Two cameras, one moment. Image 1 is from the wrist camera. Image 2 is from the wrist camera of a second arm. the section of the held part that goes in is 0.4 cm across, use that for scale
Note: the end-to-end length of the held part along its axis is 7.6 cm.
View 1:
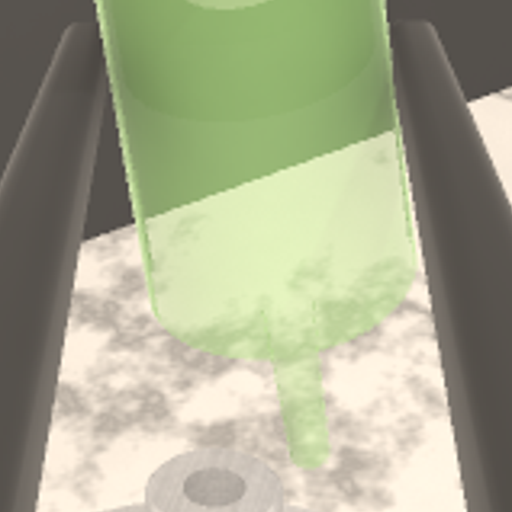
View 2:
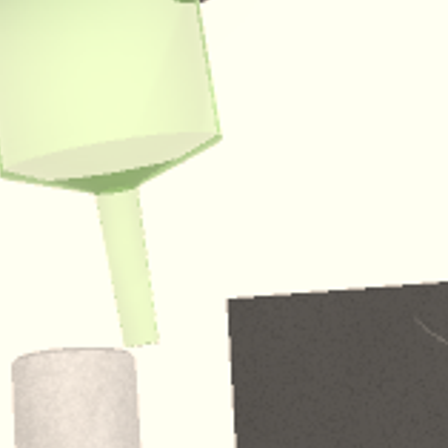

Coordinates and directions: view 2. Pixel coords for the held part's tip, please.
(141, 345)

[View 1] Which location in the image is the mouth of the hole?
(214, 487)

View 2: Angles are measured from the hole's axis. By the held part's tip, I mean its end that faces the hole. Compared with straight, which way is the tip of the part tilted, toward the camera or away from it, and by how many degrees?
Away from the camera, 8°

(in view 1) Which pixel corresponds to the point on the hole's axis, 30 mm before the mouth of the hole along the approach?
(220, 138)

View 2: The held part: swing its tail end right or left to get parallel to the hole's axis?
right

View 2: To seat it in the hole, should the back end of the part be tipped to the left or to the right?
right

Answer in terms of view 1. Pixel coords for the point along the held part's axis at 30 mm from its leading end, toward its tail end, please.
(260, 129)

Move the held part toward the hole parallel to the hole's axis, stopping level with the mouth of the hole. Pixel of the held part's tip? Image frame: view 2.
(142, 362)

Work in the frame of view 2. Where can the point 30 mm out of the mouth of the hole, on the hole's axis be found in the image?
(56, 33)

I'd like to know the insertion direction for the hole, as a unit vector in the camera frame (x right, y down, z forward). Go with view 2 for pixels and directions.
[0.05, 0.98, -0.19]

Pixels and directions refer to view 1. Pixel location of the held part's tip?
(310, 454)

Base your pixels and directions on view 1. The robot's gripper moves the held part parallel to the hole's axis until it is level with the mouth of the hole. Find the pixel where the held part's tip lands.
(309, 472)

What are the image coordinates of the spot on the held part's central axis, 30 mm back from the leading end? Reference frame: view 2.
(88, 22)

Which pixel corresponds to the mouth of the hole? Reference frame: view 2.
(73, 357)

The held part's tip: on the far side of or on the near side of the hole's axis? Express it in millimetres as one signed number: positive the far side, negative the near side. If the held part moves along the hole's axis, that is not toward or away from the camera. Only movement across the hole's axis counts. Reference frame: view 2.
4.8

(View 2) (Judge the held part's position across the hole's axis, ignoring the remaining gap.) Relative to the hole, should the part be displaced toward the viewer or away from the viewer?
Toward the viewer

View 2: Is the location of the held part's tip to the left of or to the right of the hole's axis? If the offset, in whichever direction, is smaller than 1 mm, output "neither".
right

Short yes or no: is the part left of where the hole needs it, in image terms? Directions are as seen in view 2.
No

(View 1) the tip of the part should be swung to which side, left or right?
left

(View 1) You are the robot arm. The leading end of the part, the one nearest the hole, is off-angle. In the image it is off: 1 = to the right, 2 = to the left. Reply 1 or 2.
1
